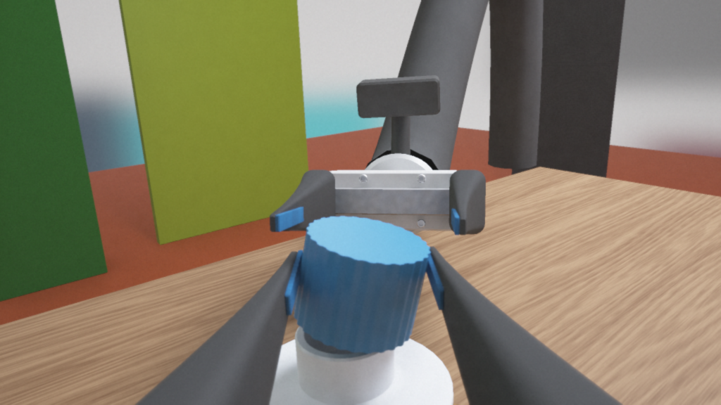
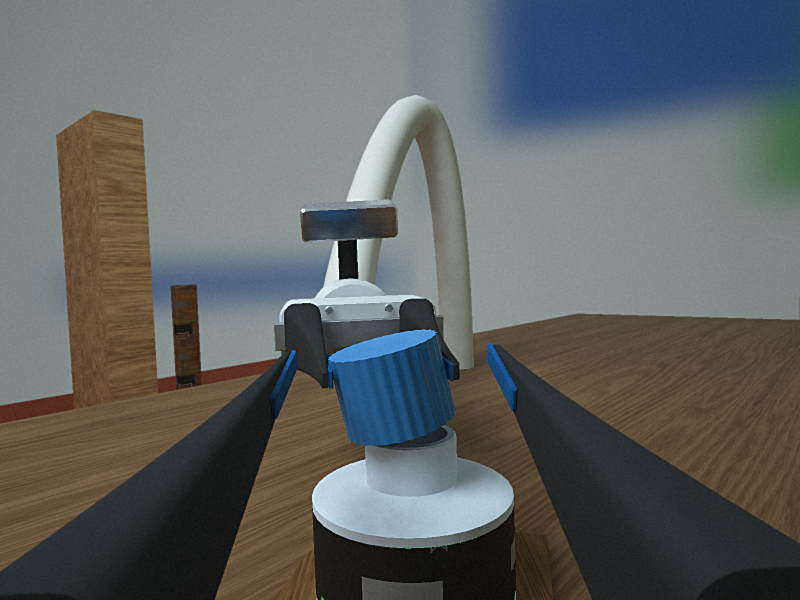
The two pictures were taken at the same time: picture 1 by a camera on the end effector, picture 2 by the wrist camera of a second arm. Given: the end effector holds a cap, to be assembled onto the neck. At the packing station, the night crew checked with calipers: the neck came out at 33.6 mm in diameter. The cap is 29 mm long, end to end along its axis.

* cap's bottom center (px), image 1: [353, 318]
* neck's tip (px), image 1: [344, 330]
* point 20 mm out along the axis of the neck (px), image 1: [341, 277]
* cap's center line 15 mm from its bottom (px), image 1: [360, 278]
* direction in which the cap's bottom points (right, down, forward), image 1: [-0.18, 0.95, 0.27]
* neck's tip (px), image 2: [410, 433]
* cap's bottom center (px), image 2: [401, 422]
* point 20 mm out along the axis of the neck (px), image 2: [408, 379]
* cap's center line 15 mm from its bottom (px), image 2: [391, 383]
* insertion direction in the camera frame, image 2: [0.03, 1.00, 0.05]
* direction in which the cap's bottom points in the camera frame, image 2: [0.24, 0.97, 0.09]
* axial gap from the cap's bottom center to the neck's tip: 4.4 mm
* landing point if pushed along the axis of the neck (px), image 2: [402, 434]
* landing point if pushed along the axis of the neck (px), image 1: [353, 330]

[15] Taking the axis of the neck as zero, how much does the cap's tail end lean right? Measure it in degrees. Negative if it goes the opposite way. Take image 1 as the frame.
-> 12.1

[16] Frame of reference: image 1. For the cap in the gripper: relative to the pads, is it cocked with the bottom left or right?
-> left

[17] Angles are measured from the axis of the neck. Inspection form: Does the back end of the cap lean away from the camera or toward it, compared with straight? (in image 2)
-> The back end leans 2.5° toward the camera.

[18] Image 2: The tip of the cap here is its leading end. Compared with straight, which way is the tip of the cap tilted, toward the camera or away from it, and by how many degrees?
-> Away from the camera, 2.5°
